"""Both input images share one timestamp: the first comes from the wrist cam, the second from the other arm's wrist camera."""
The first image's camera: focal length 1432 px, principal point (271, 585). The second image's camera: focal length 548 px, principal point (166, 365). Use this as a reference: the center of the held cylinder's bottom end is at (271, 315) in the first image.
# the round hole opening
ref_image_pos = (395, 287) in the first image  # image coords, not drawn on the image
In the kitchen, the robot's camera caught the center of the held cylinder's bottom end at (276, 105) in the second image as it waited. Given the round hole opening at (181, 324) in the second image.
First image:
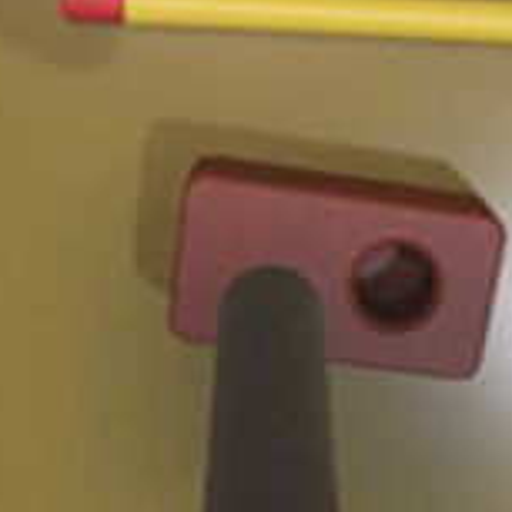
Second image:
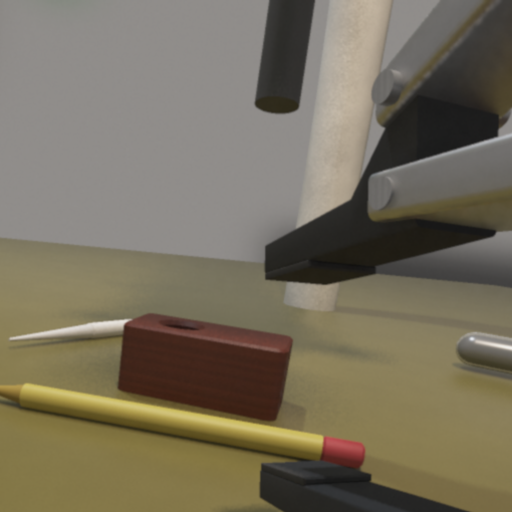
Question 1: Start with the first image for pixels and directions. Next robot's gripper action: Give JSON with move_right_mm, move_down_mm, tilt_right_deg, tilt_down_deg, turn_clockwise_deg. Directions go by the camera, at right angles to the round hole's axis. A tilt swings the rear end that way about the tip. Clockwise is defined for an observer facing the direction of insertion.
{"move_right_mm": 24.5, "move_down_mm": 14.0, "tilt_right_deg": 0, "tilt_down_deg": -9, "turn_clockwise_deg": 0}
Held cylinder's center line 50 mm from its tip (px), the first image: (271, 484)
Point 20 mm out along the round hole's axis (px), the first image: (403, 310)
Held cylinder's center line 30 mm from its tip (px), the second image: (290, 13)
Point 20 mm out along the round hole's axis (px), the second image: (187, 275)
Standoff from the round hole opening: 82.5 mm
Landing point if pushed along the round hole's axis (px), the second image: (240, 339)
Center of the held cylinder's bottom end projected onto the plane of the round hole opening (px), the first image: (273, 216)
